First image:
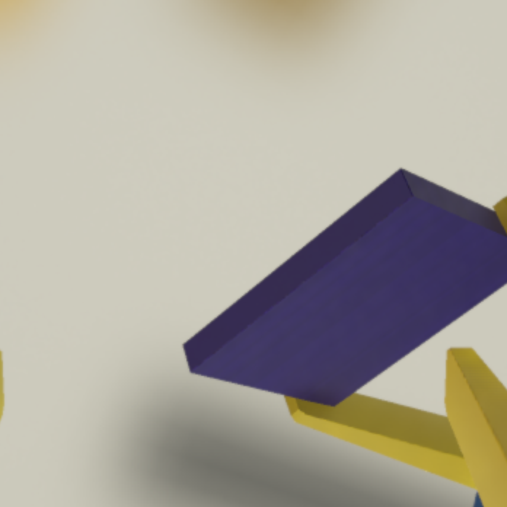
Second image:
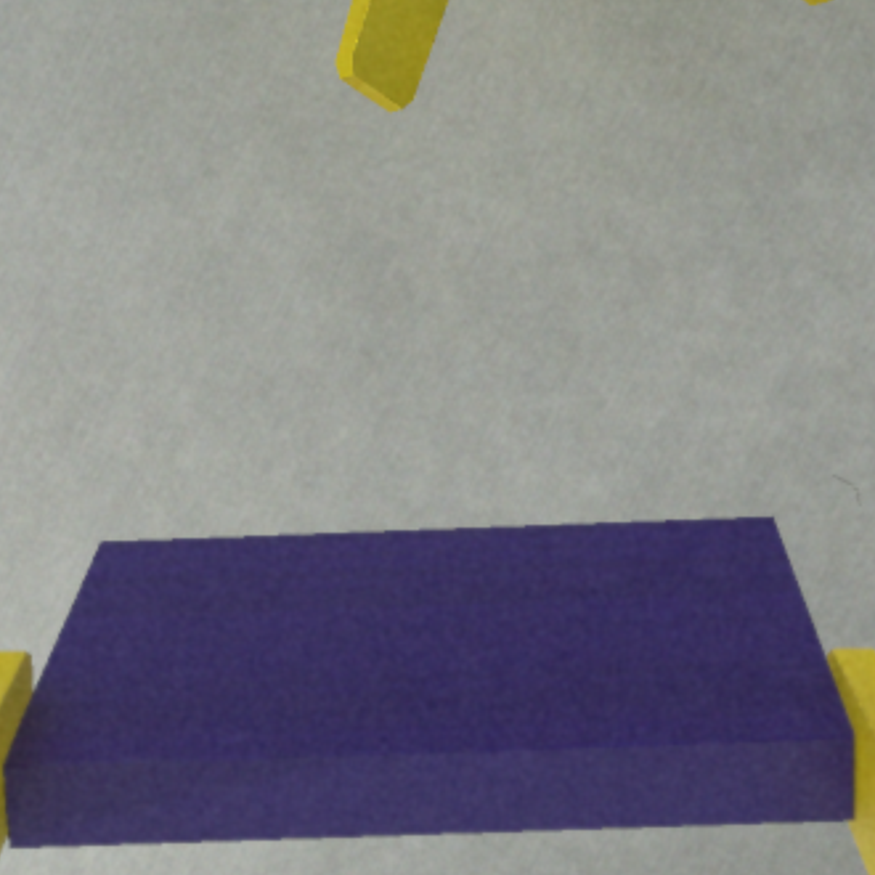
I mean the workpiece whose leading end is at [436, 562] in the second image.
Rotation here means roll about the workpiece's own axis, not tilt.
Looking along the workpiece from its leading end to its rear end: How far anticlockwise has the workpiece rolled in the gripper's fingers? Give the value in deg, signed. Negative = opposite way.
-3
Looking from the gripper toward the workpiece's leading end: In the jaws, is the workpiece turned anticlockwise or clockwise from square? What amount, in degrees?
Anticlockwise, 3°
